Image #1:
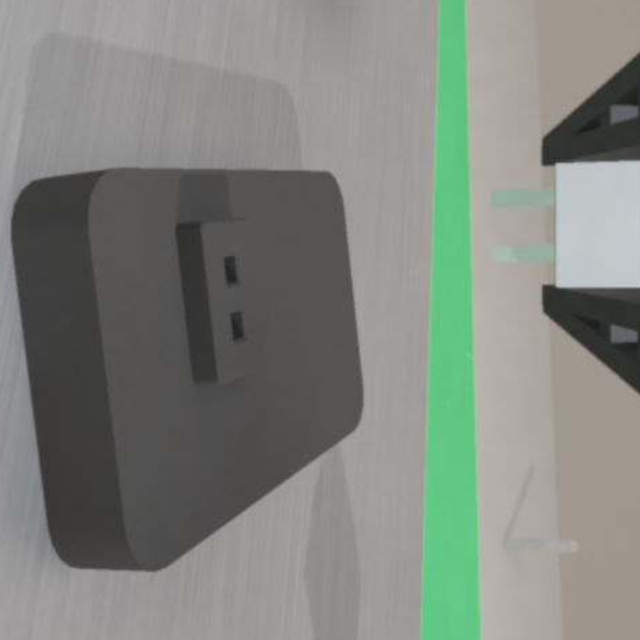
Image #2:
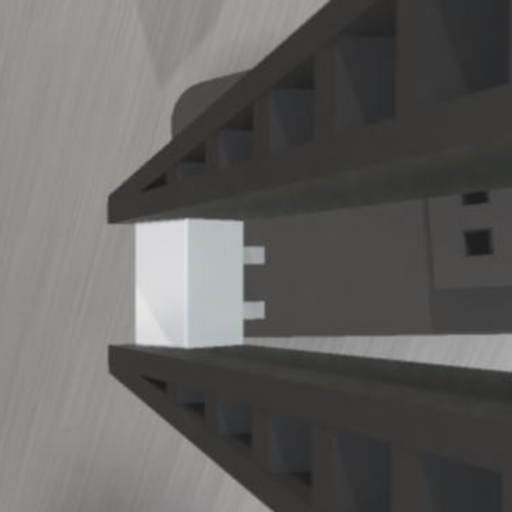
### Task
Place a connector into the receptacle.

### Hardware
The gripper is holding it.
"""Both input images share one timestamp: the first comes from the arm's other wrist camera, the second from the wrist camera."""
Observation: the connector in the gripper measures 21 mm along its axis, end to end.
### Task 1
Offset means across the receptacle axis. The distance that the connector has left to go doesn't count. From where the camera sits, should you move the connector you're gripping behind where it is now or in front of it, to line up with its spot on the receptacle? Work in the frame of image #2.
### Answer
In front
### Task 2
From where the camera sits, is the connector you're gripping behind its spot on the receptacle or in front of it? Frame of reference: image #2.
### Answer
Behind
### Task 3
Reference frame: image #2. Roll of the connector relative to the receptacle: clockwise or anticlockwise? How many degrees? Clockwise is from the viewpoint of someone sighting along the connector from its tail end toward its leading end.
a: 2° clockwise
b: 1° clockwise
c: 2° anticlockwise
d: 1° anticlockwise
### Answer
a
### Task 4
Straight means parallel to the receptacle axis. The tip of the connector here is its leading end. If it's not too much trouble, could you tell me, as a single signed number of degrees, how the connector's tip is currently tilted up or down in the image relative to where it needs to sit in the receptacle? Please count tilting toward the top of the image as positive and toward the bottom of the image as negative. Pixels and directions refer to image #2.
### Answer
-5°
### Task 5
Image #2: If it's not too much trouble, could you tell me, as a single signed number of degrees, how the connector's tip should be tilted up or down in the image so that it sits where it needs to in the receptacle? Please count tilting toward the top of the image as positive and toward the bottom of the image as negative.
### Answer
+5°
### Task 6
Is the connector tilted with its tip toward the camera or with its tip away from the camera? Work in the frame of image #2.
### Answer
It's tilted 3° with its tip toward the camera.
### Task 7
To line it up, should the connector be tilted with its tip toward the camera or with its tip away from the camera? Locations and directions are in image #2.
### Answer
Tilt it 3° with its tip away from the camera.
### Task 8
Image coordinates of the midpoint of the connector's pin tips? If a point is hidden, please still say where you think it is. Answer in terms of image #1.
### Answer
[492, 226]
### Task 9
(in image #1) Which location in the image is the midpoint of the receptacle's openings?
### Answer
[236, 297]
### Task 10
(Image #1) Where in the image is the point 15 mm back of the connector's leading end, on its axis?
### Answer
[599, 224]
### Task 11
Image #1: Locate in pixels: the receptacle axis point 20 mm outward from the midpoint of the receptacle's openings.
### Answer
[368, 287]
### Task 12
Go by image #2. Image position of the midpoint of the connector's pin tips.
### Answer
[257, 282]
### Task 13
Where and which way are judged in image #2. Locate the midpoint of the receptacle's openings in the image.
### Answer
[474, 218]
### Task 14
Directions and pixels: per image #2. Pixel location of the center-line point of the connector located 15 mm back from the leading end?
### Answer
[190, 283]
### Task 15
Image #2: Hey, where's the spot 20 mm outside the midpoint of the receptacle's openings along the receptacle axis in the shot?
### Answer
[414, 224]
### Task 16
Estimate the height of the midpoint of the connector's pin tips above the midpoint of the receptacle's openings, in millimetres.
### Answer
34
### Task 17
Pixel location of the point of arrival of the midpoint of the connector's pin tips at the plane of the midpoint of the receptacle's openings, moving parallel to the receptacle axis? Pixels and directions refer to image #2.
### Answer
[371, 264]
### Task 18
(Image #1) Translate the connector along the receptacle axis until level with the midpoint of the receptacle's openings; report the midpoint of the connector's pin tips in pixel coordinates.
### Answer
[280, 246]
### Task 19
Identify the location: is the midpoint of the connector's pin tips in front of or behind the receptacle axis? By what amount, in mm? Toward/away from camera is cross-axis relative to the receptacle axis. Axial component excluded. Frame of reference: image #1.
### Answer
16 mm behind
